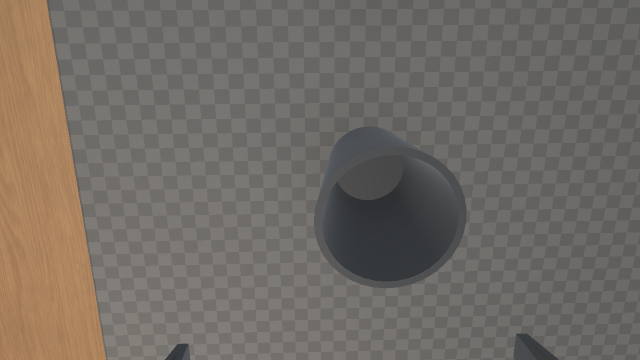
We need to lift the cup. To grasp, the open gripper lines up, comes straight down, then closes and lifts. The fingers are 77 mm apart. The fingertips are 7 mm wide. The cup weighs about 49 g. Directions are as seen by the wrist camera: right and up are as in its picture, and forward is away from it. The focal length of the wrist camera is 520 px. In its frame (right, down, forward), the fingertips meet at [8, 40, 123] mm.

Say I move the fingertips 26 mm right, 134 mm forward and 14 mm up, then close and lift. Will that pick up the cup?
Yes.

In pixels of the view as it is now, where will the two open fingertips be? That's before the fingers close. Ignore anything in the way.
[311, 234] and [466, 230]
